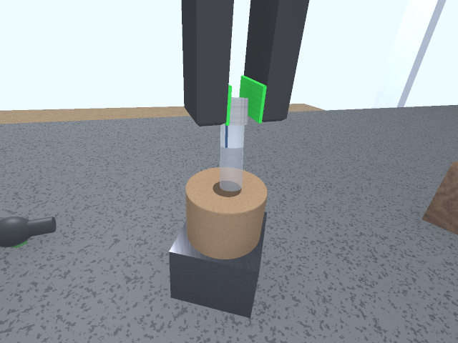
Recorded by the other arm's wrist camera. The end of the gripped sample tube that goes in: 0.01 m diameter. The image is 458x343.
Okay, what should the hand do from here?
Swing the gripped sample tube's tail end 3° to the right and 15° nearer to the camera, pivoting on its tip. Shift the gripped sample tube 1.6 mm to the left and 1.8 mm further from the camera. Then slide it straight in.
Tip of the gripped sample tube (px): (230, 187)
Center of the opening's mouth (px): (227, 188)
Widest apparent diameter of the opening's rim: 29 px
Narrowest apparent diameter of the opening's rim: 16 px
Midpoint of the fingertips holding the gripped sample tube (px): (234, 116)
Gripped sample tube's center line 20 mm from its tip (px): (232, 144)
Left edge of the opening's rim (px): (212, 187)
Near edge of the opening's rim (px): (226, 197)
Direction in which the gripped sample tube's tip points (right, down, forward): [-0.03, 0.96, 0.26]
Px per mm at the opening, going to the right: 2.2
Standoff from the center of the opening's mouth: 1.7 mm
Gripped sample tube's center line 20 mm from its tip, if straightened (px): (234, 147)
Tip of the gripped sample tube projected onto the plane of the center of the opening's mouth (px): (230, 191)
